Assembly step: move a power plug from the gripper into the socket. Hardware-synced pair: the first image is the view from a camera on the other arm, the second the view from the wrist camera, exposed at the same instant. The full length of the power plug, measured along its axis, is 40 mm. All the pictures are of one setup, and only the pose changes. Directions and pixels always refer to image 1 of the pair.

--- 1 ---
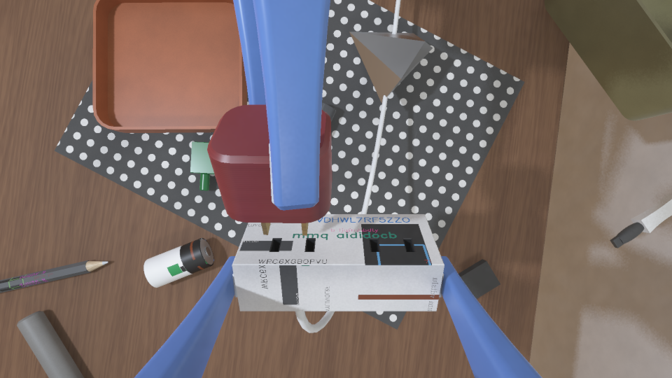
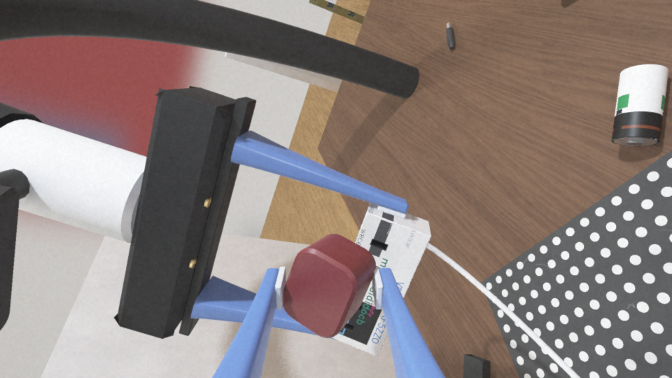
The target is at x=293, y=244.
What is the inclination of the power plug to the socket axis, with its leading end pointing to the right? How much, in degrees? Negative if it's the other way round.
2.5

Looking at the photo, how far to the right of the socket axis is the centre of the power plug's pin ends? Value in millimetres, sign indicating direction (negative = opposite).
-2

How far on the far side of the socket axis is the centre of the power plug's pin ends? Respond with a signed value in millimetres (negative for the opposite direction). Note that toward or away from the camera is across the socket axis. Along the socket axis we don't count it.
-8

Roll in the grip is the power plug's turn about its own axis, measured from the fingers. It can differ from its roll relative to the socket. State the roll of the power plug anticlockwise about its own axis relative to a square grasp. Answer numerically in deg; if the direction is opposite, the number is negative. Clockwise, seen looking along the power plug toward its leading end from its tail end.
-21.4

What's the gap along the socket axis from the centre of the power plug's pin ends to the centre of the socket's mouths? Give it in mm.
13 mm

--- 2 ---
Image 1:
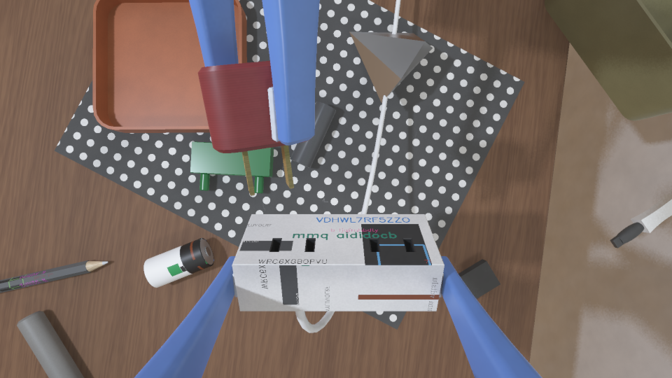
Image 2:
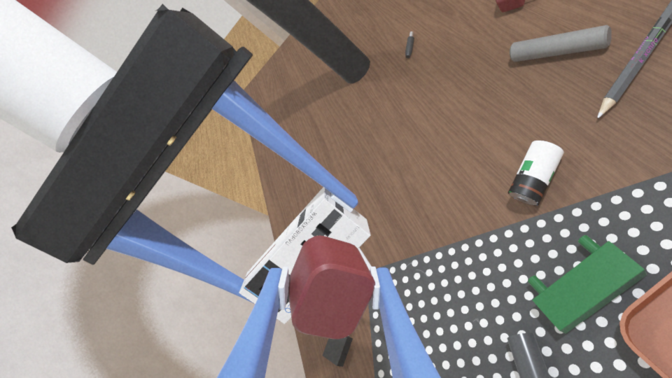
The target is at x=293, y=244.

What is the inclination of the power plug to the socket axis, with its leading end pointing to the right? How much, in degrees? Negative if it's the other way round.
3.5

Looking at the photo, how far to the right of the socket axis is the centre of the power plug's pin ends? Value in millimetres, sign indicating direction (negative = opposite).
-6

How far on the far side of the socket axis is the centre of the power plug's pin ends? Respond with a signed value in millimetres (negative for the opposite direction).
-2

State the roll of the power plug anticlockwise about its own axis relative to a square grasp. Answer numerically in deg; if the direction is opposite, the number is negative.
-22.3

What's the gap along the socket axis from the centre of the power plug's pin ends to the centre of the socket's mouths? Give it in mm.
25 mm

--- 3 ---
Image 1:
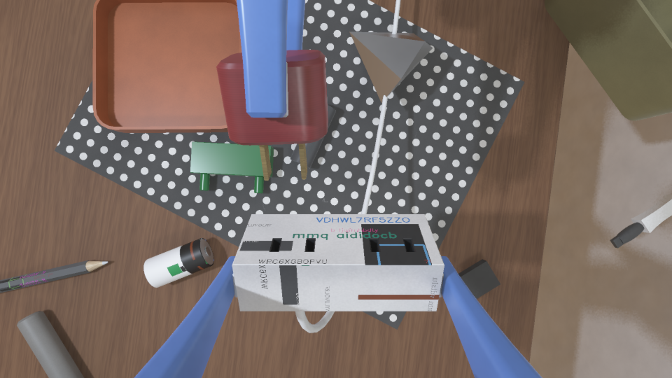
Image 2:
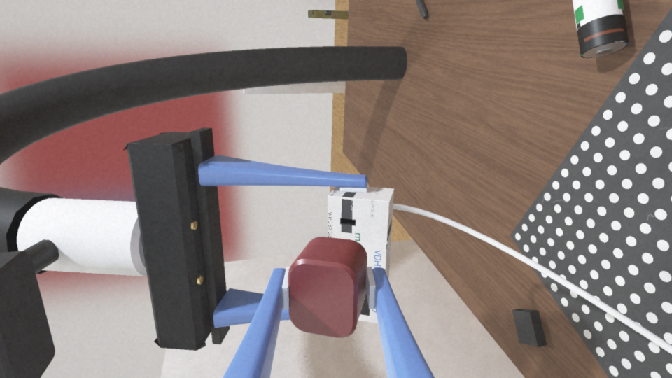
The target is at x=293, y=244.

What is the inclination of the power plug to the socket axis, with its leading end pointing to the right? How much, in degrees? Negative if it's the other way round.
1.8

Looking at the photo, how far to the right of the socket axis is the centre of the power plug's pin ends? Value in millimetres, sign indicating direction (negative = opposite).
-1

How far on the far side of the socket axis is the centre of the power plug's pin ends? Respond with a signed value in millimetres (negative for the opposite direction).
5

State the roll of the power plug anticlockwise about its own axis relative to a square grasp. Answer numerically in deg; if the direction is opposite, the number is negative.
-0.6

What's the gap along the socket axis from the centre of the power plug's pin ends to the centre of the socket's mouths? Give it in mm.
26 mm

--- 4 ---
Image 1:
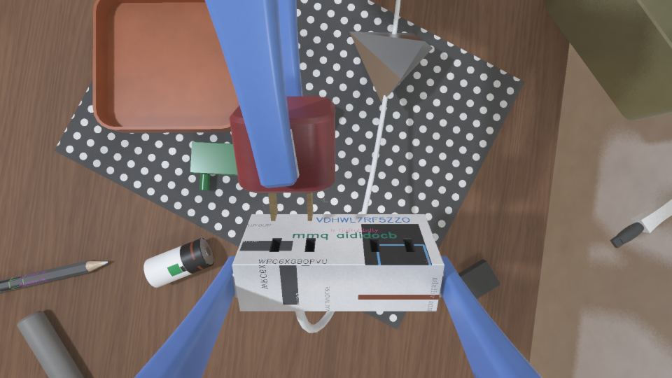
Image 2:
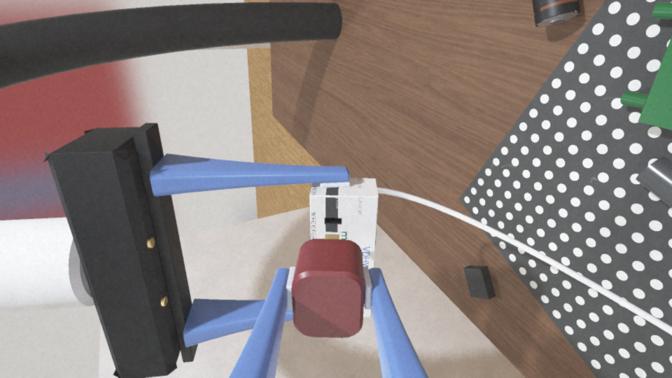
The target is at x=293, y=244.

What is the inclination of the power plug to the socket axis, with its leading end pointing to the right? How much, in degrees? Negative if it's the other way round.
0.2

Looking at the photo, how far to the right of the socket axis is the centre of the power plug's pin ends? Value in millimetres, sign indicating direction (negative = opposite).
1

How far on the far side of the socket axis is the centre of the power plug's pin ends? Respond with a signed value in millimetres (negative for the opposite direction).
0

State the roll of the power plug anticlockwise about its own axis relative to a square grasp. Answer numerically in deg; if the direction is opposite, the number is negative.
0.1

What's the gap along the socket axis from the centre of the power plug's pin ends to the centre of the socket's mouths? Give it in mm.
12 mm

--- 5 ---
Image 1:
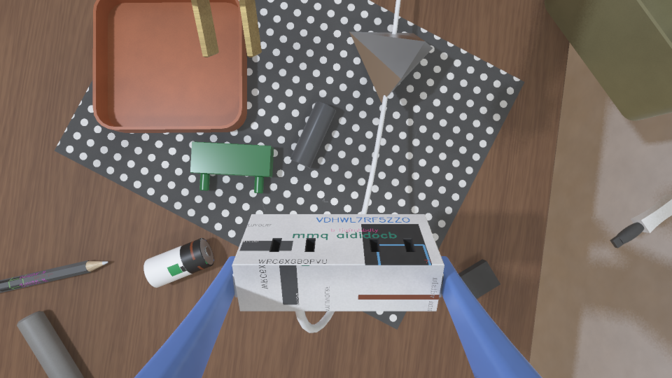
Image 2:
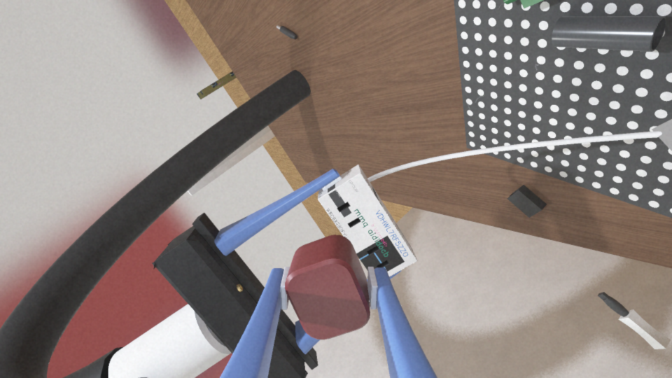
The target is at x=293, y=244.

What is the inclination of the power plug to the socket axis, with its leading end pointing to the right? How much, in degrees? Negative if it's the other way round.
2.4

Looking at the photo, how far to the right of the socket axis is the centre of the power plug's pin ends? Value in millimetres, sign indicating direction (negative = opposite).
-13

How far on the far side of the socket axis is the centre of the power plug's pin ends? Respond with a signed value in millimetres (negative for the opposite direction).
-2

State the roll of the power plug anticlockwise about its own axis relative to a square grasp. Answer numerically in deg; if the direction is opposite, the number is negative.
22.2

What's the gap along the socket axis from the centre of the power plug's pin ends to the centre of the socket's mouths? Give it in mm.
67 mm
